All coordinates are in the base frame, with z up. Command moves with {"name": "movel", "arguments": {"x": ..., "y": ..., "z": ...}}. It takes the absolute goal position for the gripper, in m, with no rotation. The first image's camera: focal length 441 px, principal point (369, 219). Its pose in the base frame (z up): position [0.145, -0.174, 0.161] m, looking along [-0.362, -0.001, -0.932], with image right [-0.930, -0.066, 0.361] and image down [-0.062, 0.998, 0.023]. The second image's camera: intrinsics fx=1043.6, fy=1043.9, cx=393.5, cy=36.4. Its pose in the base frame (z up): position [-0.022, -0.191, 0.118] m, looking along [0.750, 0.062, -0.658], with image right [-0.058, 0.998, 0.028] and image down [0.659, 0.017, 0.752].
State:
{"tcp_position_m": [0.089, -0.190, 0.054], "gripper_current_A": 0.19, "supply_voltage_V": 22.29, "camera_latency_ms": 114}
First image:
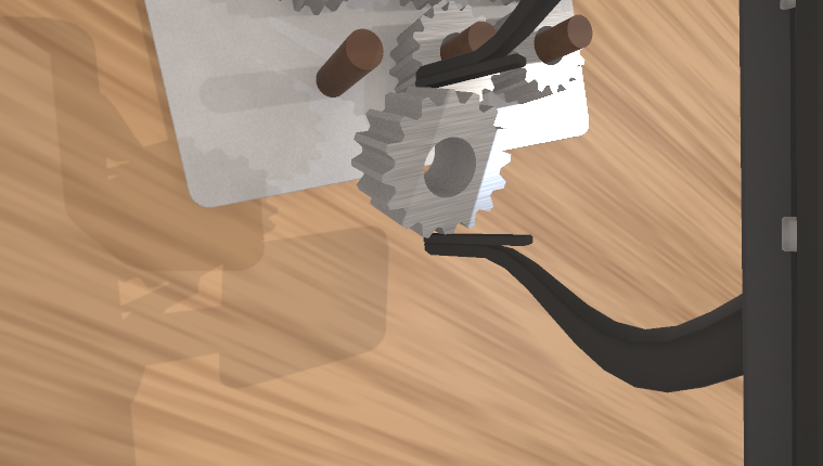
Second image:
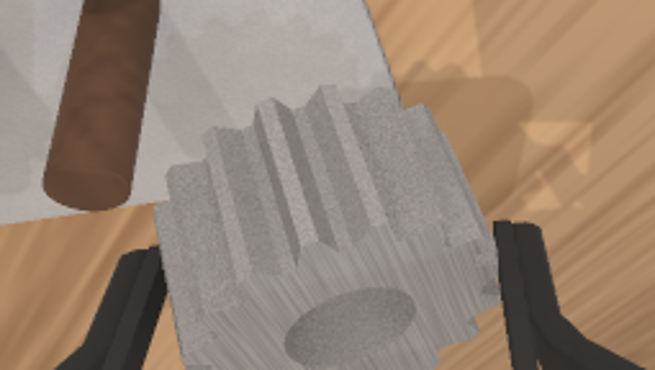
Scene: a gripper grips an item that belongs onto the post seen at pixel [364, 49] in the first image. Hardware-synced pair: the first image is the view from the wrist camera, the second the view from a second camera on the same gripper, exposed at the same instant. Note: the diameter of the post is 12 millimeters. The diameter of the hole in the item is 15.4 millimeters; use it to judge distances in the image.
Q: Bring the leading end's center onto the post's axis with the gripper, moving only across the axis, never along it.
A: {"name": "movel", "arguments": {"x": 0.102, "y": -0.221, "z": 0.054}}
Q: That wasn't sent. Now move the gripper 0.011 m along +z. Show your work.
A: Now at [0.089, -0.190, 0.054]
Move by [0.000, 0.000, 0.011]
x: 0.089 + 0.000 = 0.089
y: -0.190 + 0.000 = -0.190
z: 0.054 + 0.011 = 0.065
Answer: {"name": "movel", "arguments": {"x": 0.089, "y": -0.190, "z": 0.065}}
